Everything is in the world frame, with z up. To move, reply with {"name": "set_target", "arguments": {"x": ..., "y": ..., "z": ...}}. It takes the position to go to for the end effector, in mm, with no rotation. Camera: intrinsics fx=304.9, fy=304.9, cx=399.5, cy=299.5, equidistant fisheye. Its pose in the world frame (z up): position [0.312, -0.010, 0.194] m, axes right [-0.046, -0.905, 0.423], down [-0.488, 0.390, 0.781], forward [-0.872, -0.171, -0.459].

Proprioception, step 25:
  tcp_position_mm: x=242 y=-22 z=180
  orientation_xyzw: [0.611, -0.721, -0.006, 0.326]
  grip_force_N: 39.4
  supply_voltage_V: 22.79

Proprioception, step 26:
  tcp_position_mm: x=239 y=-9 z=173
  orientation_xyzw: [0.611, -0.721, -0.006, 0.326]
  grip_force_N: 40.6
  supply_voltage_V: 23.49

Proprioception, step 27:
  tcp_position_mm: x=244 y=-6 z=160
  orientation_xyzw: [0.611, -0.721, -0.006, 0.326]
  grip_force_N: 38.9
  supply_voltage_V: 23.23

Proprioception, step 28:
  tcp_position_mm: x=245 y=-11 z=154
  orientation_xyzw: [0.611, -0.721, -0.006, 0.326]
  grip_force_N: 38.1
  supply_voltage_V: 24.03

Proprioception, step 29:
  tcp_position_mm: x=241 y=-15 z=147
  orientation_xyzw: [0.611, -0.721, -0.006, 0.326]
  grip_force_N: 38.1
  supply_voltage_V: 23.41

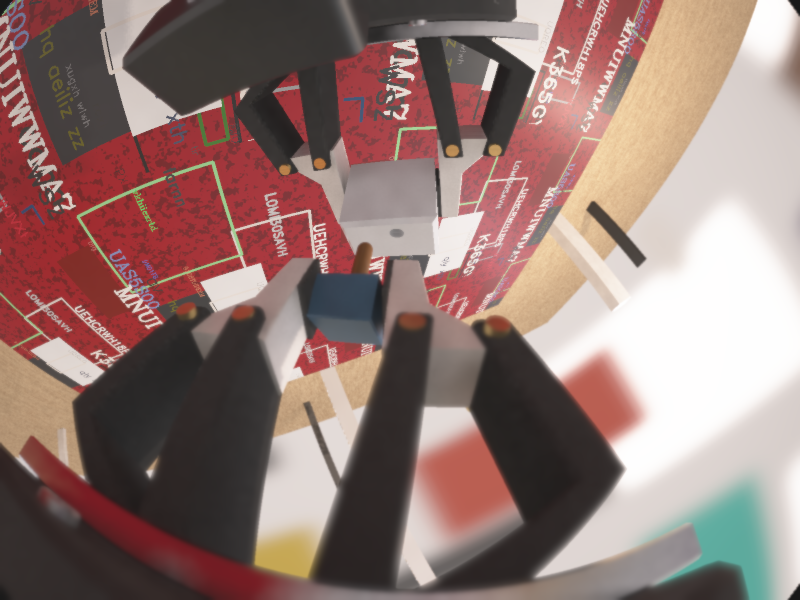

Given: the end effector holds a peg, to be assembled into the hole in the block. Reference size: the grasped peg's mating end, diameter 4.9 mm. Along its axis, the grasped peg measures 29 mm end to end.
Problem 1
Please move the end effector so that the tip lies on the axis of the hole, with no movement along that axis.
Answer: {"name": "set_target", "arguments": {"x": 228, "y": -22, "z": 150}}
